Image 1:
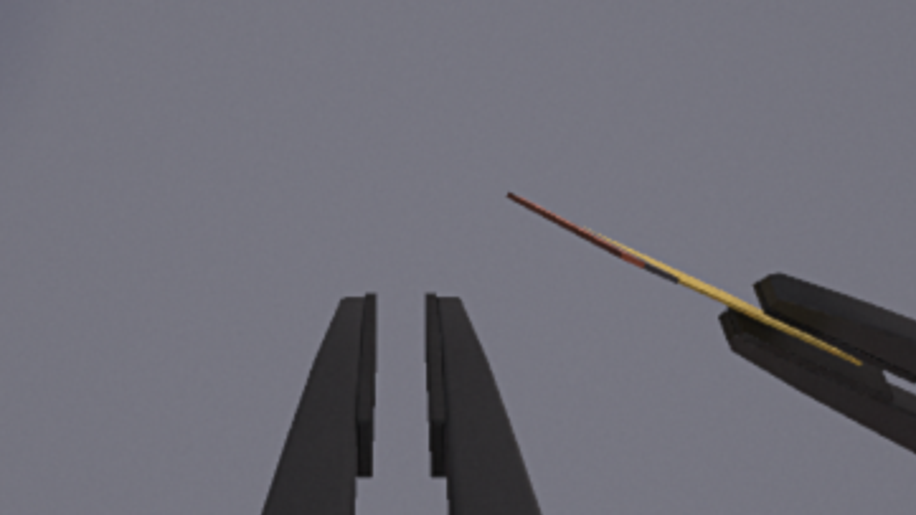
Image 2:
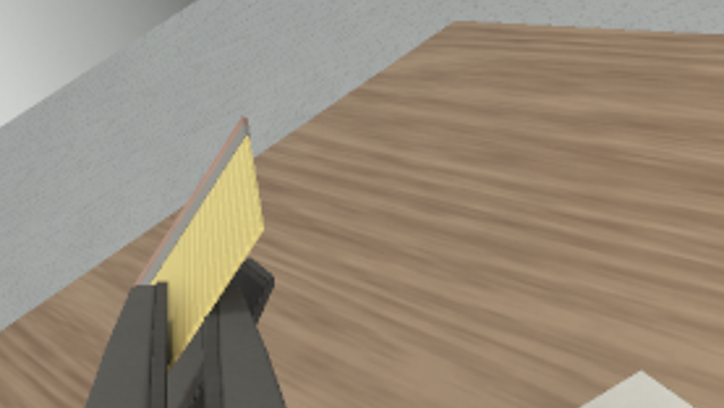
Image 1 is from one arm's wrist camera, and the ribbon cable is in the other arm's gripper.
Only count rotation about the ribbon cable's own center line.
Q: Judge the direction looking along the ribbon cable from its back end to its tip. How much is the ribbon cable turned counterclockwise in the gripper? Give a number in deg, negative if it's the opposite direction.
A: -32
